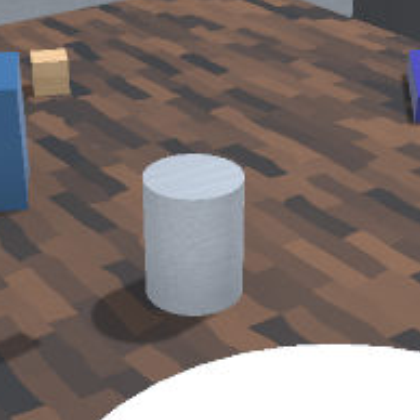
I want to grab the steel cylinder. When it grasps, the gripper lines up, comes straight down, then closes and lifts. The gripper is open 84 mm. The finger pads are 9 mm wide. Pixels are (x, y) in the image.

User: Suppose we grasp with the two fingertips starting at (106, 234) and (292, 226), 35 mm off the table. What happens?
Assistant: It's held firmly, and lifts cleanly.
